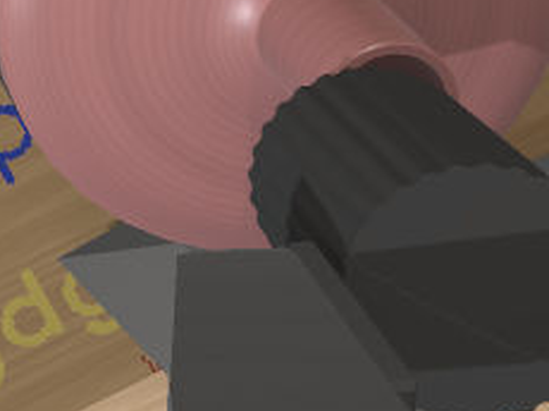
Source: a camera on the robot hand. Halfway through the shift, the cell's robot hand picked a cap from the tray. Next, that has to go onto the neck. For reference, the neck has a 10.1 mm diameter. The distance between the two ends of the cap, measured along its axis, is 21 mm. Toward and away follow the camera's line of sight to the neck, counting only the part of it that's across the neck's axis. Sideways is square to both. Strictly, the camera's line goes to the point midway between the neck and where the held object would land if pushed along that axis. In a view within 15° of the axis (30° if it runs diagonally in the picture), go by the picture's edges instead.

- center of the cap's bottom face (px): (366,178)
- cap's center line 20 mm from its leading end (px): (474,291)

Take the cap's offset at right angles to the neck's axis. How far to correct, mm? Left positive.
-4.6 mm

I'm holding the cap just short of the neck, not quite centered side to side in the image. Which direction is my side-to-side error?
Leftward.
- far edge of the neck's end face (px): (430,152)
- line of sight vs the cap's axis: 26°
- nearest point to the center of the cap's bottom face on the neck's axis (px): (417,136)

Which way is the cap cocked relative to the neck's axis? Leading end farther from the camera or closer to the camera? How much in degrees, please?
farther, 10°

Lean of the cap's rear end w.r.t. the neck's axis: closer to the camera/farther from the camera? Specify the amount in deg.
closer, 10°

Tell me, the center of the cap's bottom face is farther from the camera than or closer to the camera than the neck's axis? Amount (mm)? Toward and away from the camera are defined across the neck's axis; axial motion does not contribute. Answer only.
farther, 0.2 mm
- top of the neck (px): (389,106)
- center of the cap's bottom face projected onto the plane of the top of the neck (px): (340,147)
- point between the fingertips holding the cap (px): (436,278)
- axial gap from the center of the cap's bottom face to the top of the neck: 4.7 mm
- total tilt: 10°
